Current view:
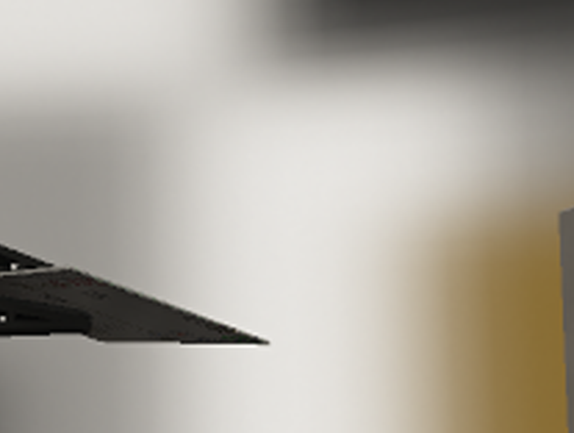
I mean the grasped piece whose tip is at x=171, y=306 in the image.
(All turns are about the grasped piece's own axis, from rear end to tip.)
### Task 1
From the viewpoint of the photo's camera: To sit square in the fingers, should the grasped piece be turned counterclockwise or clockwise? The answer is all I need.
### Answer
Counterclockwise

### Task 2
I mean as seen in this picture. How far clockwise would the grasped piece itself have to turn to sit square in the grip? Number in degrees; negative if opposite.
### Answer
-5

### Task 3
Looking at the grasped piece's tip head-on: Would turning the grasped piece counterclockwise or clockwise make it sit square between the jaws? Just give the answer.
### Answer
Counterclockwise

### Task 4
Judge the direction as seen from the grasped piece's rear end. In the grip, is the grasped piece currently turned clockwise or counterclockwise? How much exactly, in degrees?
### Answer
Counterclockwise, 5 degrees
